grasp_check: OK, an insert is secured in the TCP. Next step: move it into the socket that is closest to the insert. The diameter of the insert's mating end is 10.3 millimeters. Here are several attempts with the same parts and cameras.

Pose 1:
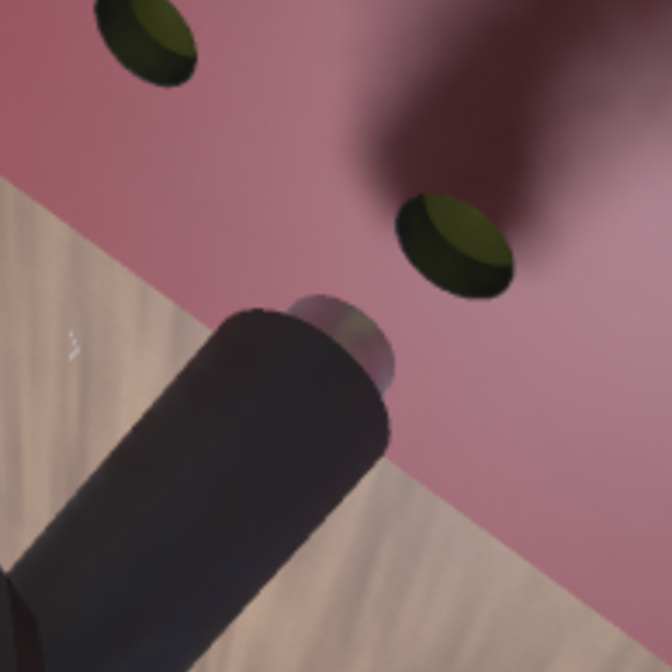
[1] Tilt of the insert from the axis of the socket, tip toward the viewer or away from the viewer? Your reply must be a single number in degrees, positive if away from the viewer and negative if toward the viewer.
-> 2
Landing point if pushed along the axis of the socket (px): (409, 264)
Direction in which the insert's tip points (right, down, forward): [0.63, -0.62, 0.47]

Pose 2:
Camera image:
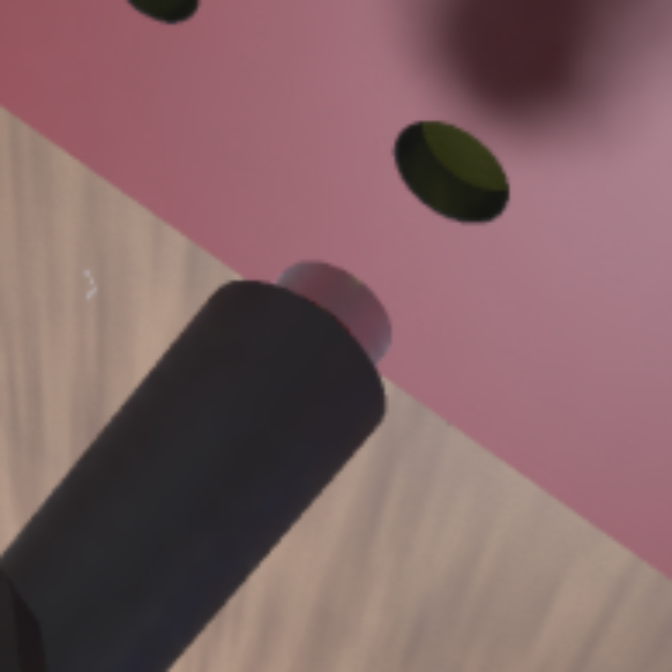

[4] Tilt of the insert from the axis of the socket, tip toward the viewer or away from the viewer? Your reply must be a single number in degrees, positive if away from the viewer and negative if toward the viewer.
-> 0
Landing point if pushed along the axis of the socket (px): (450, 173)
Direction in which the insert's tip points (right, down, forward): [0.62, -0.67, 0.41]

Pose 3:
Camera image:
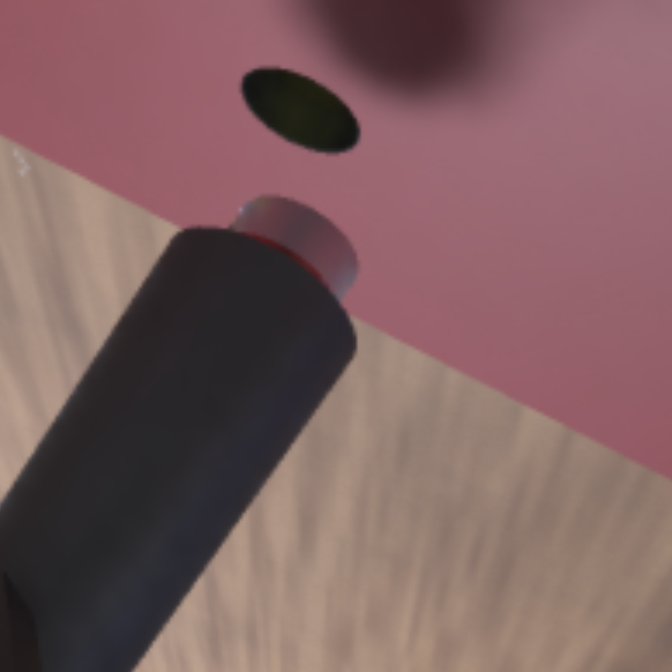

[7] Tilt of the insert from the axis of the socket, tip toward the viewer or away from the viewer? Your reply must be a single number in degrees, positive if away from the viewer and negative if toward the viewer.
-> 4
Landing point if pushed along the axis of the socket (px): (370, 117)
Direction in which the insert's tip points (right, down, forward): [0.55, -0.76, 0.34]

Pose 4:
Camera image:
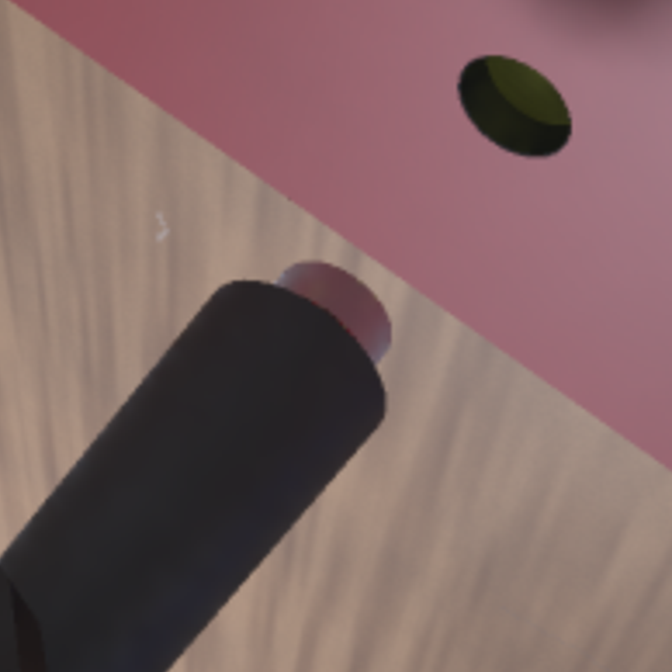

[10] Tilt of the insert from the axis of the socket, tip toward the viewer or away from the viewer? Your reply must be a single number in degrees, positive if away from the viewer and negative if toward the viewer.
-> 3
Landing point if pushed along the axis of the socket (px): (513, 107)
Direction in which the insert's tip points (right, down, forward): [0.62, -0.67, 0.41]

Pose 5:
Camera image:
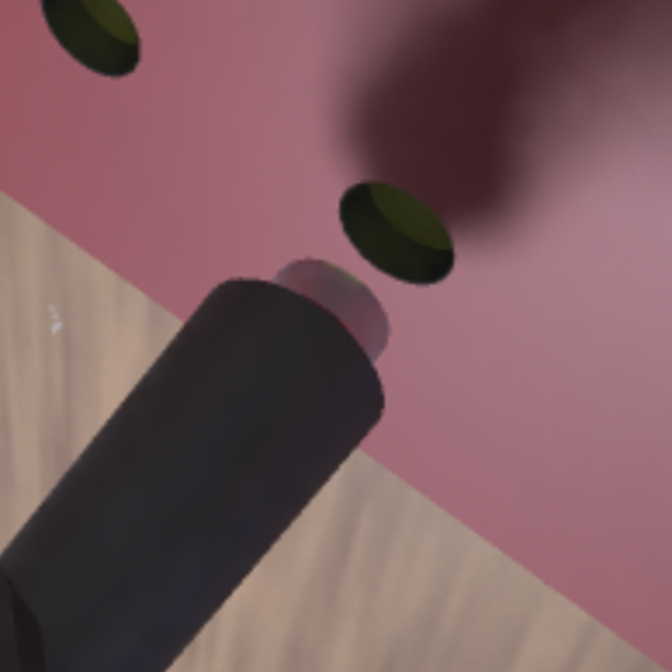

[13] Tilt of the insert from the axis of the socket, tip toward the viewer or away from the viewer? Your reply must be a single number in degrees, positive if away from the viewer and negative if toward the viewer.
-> 0
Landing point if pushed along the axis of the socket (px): (395, 234)
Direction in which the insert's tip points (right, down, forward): [0.61, -0.67, 0.42]
